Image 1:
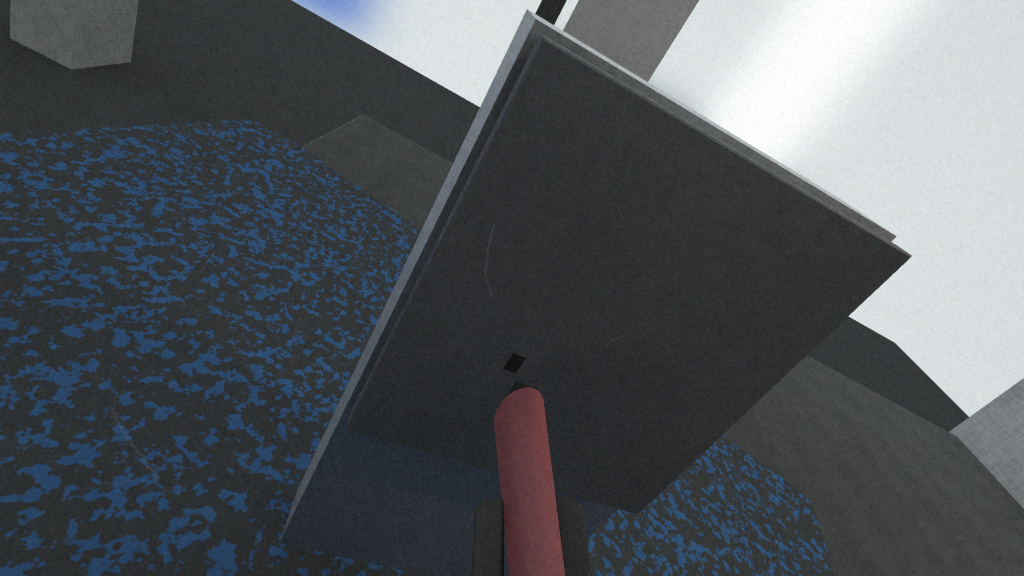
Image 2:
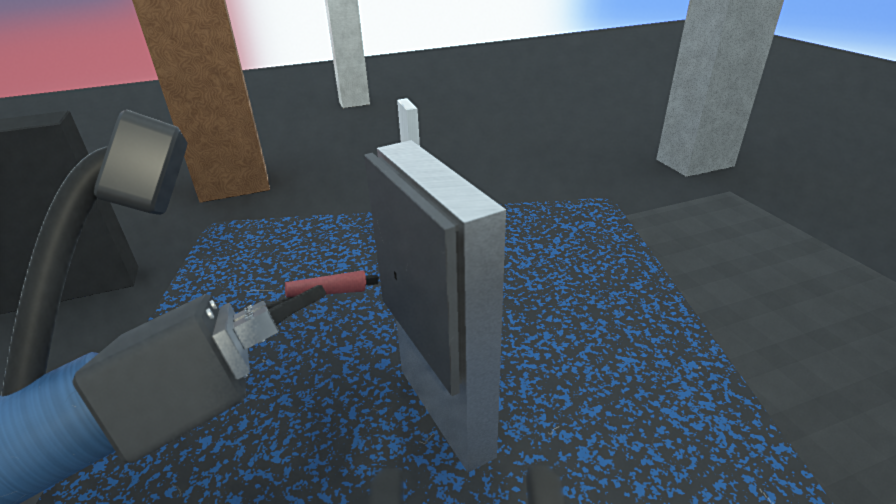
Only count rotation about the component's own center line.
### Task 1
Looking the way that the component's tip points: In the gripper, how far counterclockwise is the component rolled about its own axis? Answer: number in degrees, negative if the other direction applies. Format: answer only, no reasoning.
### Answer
-30.5
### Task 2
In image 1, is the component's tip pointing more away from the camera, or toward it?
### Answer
away
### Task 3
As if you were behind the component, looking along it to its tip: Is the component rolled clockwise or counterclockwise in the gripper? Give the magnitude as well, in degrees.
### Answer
30.5° clockwise
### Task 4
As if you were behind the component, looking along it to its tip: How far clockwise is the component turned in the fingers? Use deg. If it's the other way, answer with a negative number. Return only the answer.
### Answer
30.5
